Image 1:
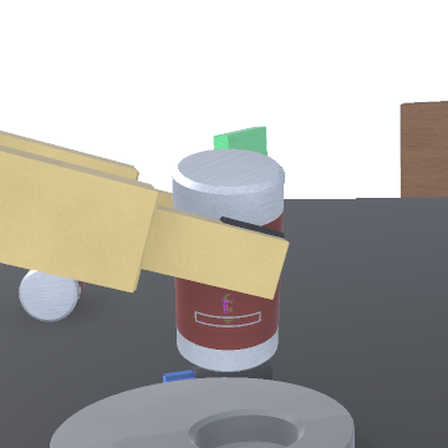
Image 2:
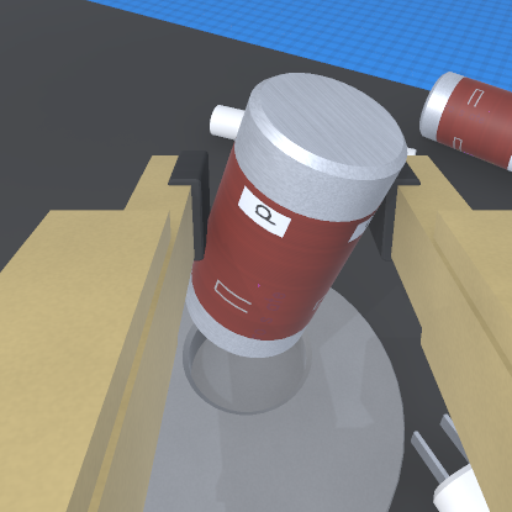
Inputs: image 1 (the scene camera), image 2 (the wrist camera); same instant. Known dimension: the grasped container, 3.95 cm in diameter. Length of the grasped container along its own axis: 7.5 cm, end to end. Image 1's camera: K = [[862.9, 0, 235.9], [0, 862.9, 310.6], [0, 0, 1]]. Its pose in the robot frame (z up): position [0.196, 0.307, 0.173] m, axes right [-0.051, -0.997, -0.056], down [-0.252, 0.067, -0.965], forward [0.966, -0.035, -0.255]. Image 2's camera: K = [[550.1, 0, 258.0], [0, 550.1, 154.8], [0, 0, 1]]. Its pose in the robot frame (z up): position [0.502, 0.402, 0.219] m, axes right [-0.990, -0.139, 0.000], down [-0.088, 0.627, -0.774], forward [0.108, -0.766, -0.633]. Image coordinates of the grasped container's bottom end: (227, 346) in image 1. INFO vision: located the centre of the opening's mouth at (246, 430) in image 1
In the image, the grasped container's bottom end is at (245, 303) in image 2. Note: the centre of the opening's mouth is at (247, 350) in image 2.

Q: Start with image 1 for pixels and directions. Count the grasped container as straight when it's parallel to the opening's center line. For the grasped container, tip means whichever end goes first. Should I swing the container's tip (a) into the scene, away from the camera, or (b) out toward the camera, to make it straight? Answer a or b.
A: b
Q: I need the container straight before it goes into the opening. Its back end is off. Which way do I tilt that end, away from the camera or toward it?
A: Away from the camera.
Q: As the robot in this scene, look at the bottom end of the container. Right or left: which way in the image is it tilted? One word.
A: left
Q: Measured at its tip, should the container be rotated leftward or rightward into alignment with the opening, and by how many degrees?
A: Rightward, 3°
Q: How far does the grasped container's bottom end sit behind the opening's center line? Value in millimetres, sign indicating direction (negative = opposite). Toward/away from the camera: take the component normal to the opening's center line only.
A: -1.0
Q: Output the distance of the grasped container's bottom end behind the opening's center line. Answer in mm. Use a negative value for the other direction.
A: -1.0
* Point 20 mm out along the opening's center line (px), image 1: (243, 383)
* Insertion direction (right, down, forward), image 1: [0.06, 0.97, 0.25]
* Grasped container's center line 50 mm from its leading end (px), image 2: (297, 190)
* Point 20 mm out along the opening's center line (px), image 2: (246, 318)
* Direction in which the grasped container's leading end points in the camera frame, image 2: [-0.29, 0.75, 0.60]
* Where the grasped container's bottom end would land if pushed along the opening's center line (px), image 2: (247, 364)
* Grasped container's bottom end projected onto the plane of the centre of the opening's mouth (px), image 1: (232, 432)
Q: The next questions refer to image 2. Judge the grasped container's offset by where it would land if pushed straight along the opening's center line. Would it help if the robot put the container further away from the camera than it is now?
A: Yes
